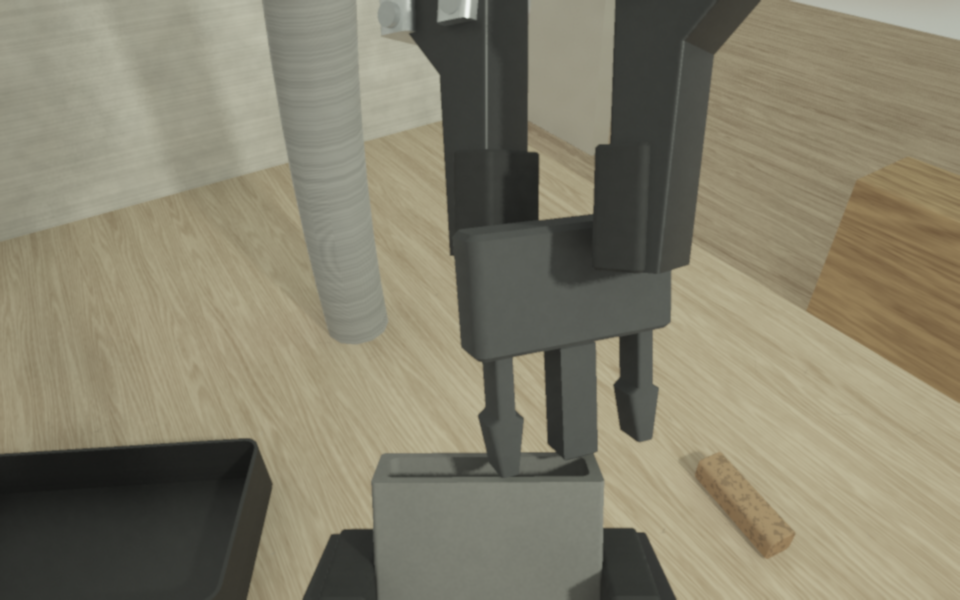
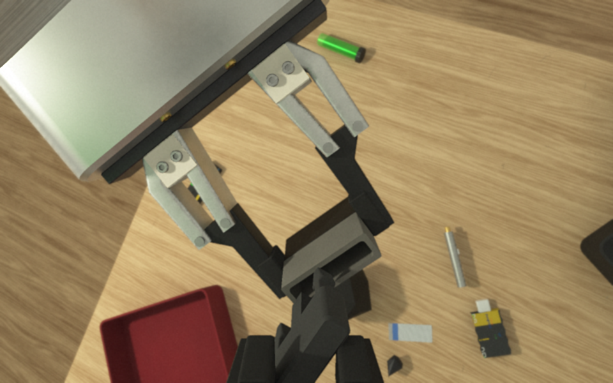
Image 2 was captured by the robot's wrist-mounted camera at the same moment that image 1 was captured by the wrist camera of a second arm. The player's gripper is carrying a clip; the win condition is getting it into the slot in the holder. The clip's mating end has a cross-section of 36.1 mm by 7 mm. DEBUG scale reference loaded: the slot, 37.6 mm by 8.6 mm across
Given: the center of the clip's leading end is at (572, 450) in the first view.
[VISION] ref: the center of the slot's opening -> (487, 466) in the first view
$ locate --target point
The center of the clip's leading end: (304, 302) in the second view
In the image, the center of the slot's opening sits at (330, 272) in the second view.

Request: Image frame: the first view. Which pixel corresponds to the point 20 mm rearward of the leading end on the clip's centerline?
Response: (569, 352)
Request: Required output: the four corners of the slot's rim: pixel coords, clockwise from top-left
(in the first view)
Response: (391, 457), (583, 456), (591, 476), (384, 477)
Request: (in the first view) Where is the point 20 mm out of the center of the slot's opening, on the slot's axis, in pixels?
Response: (486, 364)
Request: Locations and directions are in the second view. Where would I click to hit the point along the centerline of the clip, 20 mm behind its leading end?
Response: (304, 328)
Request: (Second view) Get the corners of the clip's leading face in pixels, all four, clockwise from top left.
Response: (317, 266), (332, 275), (290, 336), (276, 328)
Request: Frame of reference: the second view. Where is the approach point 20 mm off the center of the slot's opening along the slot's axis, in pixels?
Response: (334, 300)
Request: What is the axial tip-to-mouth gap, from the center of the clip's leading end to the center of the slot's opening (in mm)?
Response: 2 mm
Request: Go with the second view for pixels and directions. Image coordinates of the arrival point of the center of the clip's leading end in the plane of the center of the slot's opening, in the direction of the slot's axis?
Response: (303, 300)
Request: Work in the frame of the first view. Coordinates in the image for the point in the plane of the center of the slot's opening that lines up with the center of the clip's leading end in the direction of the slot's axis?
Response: (572, 457)
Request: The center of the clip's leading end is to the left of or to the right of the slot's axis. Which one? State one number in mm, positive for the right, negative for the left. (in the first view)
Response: 16
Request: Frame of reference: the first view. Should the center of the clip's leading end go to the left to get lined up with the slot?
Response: yes
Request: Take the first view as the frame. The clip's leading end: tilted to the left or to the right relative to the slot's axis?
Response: right
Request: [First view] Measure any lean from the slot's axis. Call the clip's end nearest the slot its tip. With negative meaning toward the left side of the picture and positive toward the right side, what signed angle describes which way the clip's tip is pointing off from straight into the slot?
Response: +2.7°
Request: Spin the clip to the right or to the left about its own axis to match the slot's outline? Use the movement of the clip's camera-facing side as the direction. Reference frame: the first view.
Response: left
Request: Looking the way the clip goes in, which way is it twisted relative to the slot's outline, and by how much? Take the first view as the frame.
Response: Counterclockwise, 21.2°
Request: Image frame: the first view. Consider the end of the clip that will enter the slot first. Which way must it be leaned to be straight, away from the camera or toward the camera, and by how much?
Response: Toward the camera, 4.6°
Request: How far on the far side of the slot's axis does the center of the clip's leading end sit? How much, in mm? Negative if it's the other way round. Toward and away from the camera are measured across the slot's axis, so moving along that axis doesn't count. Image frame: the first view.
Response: 5
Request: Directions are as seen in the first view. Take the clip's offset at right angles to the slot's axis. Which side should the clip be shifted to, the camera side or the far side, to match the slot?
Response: The camera side, 5 mm.
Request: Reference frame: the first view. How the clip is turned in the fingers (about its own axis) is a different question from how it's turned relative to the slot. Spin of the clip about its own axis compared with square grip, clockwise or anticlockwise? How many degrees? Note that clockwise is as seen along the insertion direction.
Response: clockwise, 31.8°
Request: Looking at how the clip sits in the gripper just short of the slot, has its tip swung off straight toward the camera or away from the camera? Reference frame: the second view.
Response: Its tip has swung 5.3° away from the camera.
